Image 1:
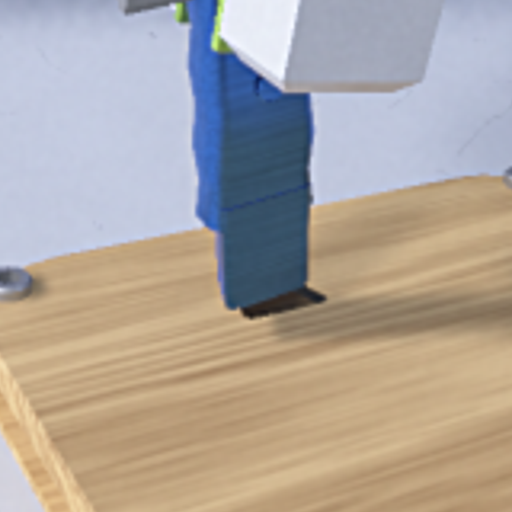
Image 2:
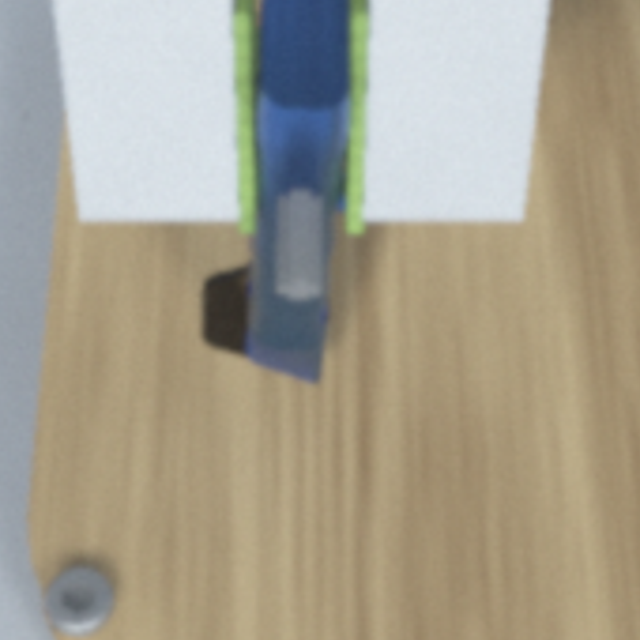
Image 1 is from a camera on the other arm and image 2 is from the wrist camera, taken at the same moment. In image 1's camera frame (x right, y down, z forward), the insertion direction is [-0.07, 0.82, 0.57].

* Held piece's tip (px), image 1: (256, 283)
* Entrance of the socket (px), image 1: (274, 295)
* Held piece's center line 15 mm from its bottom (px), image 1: (254, 175)
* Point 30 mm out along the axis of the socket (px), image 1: (295, 69)
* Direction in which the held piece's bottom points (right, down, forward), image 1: [0.01, 0.77, 0.64]
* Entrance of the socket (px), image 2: (242, 310)
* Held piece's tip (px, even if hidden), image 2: (284, 329)
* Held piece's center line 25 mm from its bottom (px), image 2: (293, 207)
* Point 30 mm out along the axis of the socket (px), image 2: (233, 128)
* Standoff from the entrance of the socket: 5.4 mm
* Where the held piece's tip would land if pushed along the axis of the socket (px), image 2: (285, 358)
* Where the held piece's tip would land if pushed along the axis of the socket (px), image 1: (252, 321)
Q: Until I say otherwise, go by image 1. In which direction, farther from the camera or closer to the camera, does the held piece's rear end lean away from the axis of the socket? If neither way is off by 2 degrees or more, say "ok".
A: Closer
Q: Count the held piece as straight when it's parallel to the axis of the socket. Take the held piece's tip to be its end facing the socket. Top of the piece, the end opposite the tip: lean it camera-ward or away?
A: Away
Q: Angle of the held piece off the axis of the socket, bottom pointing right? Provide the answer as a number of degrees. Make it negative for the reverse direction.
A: 4
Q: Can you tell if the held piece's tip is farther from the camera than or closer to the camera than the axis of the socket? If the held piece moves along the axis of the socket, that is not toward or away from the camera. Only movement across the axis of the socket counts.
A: Closer
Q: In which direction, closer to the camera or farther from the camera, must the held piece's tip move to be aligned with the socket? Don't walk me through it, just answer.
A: Farther
